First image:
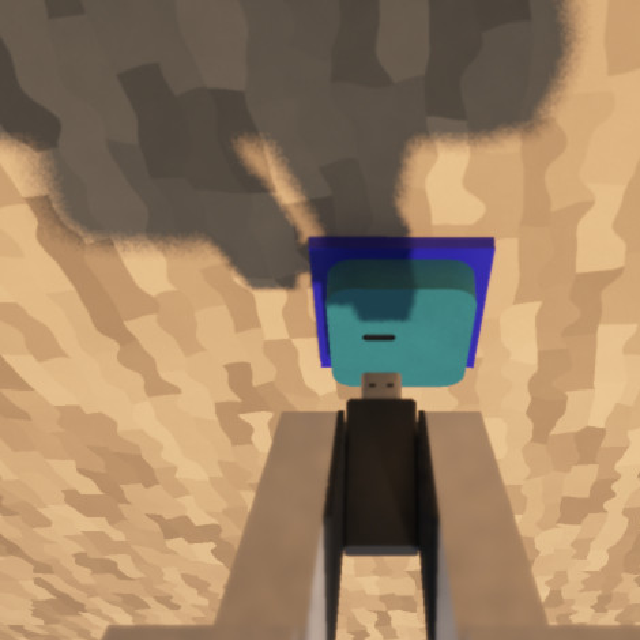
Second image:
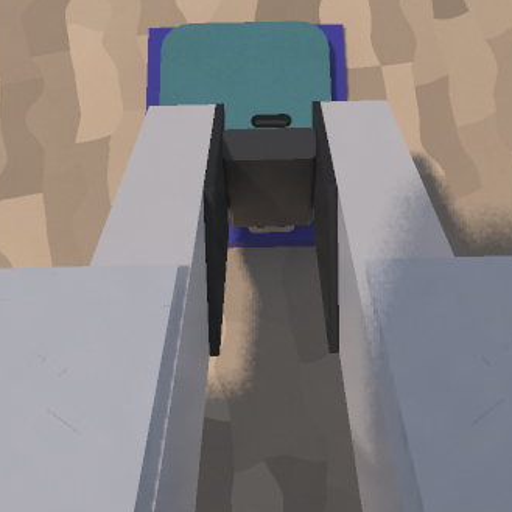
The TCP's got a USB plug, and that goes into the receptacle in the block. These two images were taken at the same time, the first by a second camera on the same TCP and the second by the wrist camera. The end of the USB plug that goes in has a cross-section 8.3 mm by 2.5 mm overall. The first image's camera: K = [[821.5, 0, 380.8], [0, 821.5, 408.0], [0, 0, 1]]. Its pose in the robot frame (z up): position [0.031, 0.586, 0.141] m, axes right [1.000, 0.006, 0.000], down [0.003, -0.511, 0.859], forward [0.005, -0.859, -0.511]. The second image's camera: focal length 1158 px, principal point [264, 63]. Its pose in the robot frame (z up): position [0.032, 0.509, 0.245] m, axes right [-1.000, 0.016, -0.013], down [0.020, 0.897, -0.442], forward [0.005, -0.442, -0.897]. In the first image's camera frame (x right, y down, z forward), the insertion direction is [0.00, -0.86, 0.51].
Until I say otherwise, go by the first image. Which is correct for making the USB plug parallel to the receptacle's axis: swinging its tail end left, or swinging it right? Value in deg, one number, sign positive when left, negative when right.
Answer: 0
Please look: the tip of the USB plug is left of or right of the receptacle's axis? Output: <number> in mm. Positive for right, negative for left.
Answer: 0.6
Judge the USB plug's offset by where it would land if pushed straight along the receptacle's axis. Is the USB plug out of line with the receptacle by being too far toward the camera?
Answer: Yes
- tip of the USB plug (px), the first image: [381, 375]
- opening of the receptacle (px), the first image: [378, 337]
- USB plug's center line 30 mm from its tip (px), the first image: [381, 509]
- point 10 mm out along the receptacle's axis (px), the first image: [378, 369]
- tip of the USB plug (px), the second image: [271, 225]
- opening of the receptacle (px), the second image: [271, 120]
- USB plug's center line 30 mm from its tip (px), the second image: [269, 164]
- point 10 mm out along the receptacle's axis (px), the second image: [271, 101]
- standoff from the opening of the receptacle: 34.9 mm
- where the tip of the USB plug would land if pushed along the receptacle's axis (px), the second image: [272, 279]
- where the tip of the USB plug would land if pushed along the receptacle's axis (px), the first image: [381, 247]
